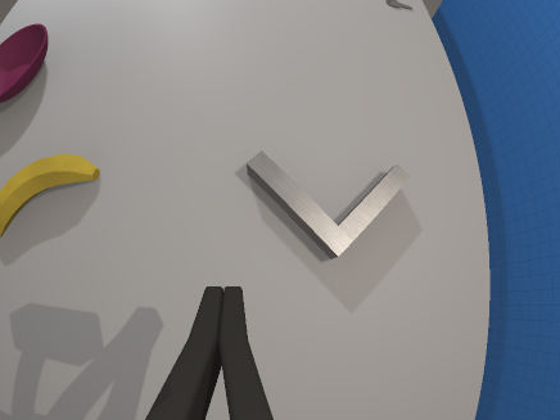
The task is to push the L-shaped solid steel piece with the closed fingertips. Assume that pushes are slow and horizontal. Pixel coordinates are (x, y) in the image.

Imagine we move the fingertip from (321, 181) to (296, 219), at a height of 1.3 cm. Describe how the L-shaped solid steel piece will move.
It slides, and turns counterclockwise by about 15° (seen from above).
